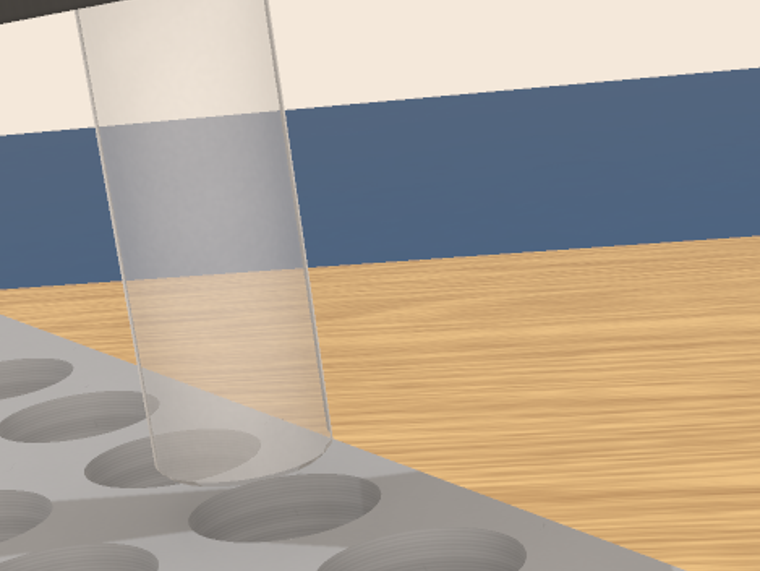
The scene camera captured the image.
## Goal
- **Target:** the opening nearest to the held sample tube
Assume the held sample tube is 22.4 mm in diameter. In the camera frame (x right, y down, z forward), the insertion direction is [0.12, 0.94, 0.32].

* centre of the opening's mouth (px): [284, 506]
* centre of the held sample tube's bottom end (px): [245, 457]
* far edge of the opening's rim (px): [279, 477]
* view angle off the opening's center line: 71°
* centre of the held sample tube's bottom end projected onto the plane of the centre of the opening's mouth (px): [253, 507]
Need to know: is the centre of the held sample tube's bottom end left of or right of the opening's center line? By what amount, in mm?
left, 4 mm
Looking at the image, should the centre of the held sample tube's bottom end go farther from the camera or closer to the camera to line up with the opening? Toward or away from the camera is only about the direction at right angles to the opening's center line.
closer
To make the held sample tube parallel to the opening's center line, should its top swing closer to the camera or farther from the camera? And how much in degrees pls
farther, 1°
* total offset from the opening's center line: 4 mm
